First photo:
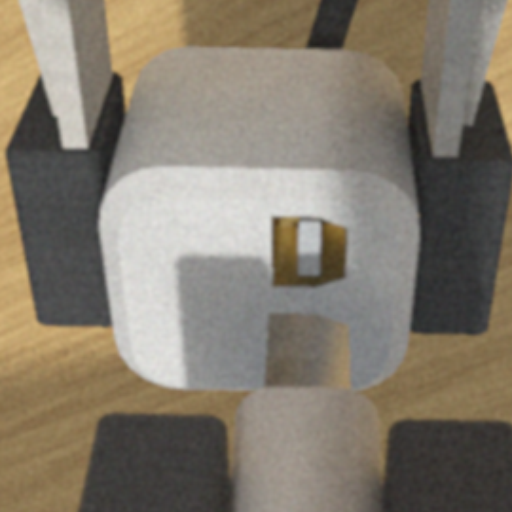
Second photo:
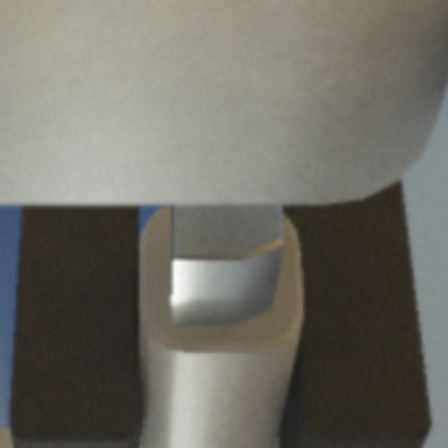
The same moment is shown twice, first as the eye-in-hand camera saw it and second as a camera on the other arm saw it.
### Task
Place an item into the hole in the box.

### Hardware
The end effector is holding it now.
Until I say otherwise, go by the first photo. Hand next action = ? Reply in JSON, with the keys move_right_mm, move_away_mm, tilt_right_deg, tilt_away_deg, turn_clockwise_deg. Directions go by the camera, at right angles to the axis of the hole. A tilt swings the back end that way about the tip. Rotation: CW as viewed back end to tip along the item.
{"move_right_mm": 0.0, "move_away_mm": 0.0, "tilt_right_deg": 0, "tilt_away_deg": 0, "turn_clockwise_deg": 0}
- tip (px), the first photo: (308, 347)
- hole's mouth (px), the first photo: (309, 253)
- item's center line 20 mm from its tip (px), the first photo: (305, 501)
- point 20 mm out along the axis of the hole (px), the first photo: (307, 376)
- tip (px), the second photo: (227, 201)
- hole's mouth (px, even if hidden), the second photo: (238, 88)
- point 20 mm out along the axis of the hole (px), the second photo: (225, 228)
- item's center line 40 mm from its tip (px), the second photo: (208, 398)
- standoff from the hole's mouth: 16 mm
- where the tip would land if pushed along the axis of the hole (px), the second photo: (238, 88)
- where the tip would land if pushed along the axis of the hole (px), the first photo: (309, 253)
